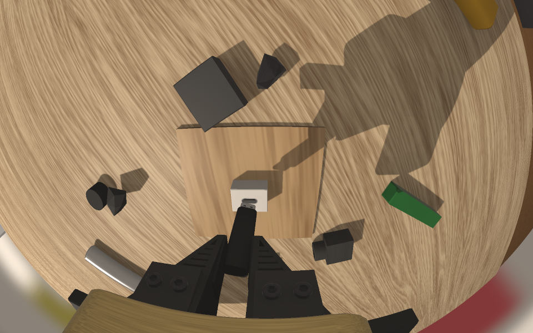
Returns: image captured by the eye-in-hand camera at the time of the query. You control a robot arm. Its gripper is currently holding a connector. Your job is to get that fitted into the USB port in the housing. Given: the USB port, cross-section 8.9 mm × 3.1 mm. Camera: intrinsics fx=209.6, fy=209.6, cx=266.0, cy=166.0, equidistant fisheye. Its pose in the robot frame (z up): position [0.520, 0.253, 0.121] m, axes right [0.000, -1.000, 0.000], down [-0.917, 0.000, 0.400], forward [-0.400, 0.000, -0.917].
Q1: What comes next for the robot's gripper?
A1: Swing the connector's tail end 2.2° further from the camera, pivoting on its tip. Turn it 12.5° anticlockwise, as seen from its tail end. Move the connector 3 mm further from the camera. Then push it straight in.
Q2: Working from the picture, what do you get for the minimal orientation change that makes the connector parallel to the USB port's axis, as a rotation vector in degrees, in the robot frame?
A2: [2, -2, 0]
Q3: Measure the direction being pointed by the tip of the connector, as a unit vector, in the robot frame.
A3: [-0.04, -0.03, -1.00]
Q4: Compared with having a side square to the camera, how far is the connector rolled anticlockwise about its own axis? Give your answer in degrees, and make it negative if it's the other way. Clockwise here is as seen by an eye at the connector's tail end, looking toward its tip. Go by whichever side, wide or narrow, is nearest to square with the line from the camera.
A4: -0.7
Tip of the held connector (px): [248, 205]
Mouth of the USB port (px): [249, 201]
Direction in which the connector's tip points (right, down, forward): [0.03, -0.36, 0.93]
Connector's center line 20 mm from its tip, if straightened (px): [245, 228]
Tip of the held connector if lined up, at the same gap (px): [248, 210]
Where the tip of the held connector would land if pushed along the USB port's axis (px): [249, 196]
